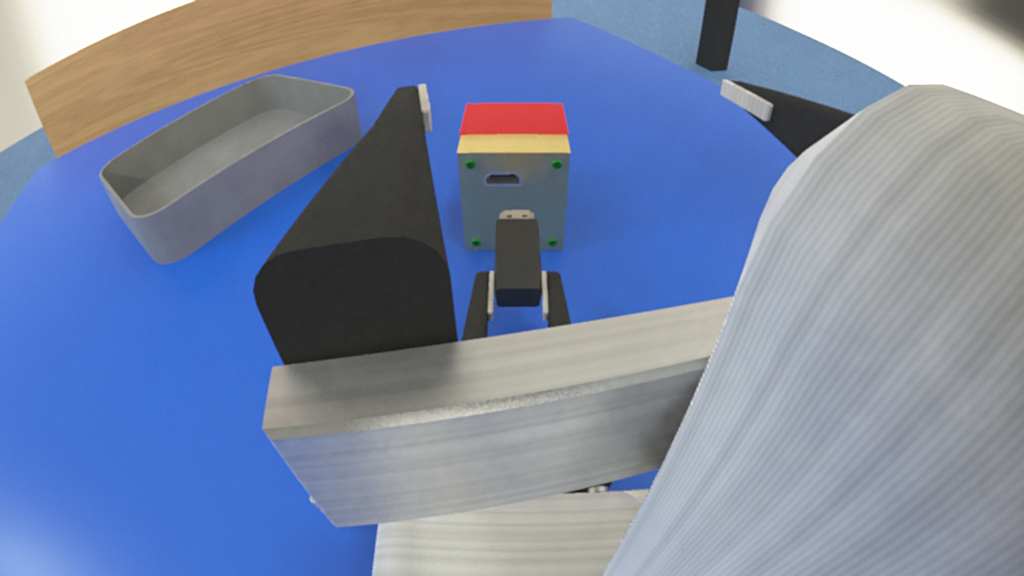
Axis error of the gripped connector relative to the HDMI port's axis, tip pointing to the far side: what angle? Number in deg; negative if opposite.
-1
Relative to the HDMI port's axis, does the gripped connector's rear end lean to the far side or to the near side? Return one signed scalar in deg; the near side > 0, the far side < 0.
-1
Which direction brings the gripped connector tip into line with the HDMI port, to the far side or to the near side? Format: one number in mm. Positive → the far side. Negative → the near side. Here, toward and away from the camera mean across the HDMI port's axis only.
-4.8
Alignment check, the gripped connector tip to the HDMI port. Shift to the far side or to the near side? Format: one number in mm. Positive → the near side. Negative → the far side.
4.8
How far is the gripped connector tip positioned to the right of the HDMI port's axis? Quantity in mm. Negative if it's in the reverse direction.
6.3
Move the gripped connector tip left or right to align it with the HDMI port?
left
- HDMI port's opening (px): (502, 179)
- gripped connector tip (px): (516, 214)
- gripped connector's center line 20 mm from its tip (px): (517, 246)
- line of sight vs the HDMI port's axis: 32°
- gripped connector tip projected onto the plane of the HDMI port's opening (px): (516, 188)
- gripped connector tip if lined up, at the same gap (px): (501, 204)
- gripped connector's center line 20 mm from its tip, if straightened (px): (516, 245)
